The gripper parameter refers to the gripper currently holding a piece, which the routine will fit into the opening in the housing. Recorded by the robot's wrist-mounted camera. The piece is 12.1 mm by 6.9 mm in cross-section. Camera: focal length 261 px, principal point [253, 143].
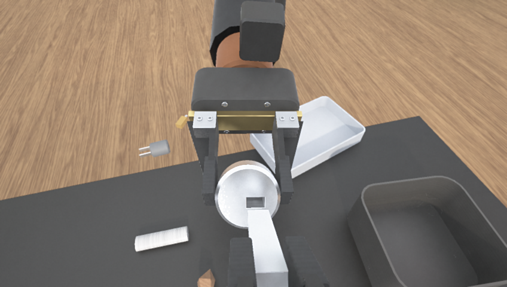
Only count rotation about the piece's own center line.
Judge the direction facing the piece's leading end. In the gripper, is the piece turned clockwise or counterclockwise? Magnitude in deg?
0°
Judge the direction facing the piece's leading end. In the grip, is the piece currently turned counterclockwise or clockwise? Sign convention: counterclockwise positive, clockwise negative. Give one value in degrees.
0
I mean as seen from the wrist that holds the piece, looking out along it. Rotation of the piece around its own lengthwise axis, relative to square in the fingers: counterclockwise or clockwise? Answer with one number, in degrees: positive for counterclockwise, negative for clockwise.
0
